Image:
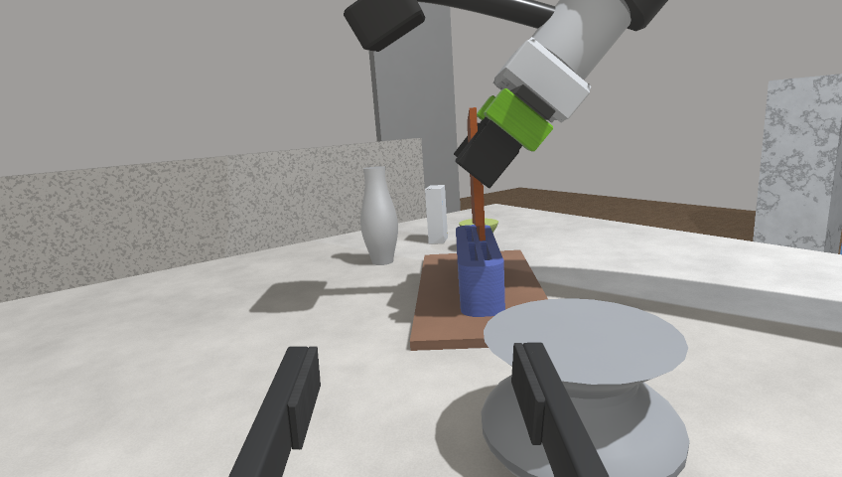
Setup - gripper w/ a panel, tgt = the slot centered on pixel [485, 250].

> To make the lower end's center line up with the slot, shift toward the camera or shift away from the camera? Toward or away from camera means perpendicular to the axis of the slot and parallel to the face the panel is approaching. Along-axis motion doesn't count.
away

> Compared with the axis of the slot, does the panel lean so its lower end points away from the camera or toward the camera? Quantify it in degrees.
toward, 10°

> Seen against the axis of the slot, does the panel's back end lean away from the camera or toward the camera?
away

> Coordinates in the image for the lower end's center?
(477, 224)

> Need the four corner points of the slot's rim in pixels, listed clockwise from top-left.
(479, 242), (486, 241), (492, 259), (484, 260)

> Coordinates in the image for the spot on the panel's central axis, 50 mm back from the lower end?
(472, 146)

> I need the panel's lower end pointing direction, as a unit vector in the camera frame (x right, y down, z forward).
[0.06, 1.00, 0.06]

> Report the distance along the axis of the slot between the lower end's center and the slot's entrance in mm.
23.1 mm

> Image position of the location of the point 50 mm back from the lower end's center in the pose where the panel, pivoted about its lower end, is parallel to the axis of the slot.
(473, 145)

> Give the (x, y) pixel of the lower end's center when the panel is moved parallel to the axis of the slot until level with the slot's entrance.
(478, 258)
